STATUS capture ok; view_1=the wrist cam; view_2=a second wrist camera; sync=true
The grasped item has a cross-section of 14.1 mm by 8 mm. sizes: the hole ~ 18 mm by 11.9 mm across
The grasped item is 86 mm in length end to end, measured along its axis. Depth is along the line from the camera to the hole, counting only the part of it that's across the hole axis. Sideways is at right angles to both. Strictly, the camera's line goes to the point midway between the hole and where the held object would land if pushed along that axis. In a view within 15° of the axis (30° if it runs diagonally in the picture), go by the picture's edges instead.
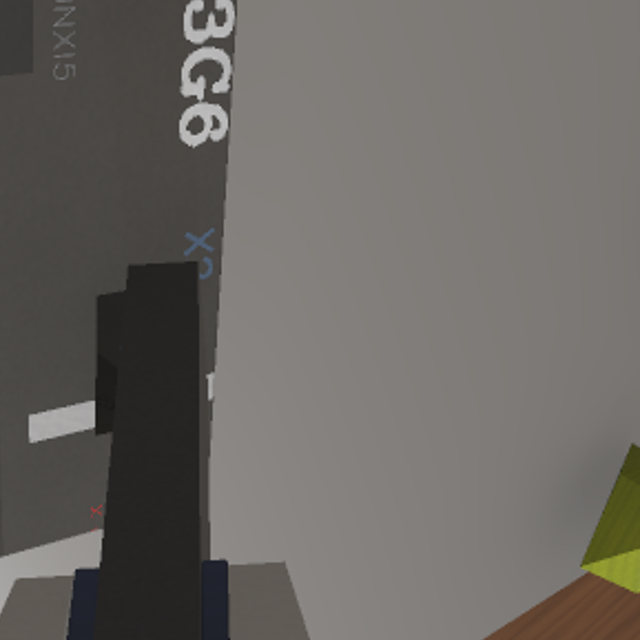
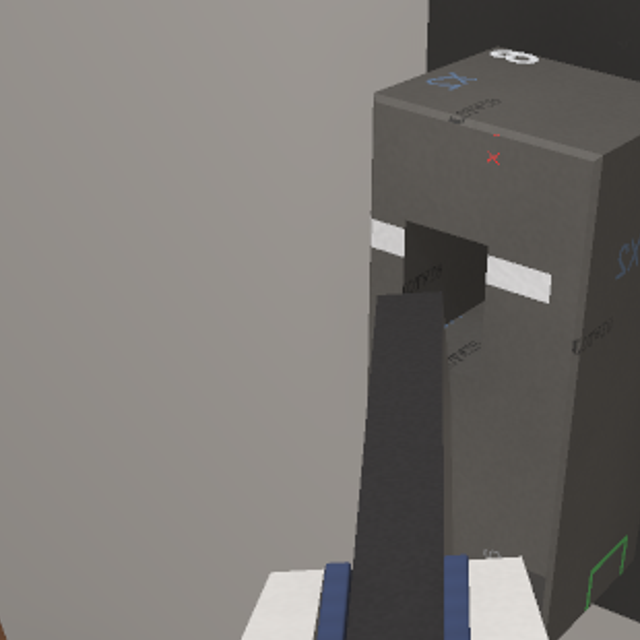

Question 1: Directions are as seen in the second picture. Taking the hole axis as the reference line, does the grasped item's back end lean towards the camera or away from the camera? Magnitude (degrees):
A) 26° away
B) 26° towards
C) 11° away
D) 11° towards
B
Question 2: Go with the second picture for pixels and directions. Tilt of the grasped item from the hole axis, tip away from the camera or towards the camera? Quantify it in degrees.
Away, 26°
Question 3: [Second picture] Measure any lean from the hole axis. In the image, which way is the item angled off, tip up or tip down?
Tip up
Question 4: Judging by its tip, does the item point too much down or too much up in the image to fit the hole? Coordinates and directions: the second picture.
up
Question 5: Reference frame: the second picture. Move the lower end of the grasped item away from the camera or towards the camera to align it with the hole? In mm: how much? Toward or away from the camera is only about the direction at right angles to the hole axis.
Towards, 5.5 mm
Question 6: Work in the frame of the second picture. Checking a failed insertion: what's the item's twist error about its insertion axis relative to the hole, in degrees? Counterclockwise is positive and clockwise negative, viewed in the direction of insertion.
7°
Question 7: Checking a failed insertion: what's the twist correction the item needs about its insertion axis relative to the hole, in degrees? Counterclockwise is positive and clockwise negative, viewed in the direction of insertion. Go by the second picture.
-7°
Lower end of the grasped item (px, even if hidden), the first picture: [168, 318]
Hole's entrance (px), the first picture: [139, 358]
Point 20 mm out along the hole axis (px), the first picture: [233, 429]
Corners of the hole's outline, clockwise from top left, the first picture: [96, 295], [185, 279], [178, 415], [95, 436]
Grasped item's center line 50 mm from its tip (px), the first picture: [160, 555]
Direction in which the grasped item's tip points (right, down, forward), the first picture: [-0.06, -0.57, 0.82]
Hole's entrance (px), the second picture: [442, 301]
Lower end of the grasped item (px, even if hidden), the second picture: [414, 344]
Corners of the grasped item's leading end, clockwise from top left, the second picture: [382, 297], [438, 294], [445, 388], [392, 392]
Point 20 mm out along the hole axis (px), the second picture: [347, 359]
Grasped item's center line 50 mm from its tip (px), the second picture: [407, 568]
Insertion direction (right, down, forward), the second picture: [0.49, -0.47, 0.73]
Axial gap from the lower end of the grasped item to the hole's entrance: 2.3 mm
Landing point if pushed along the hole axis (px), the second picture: [424, 337]
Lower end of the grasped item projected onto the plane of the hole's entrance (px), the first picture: [158, 310]
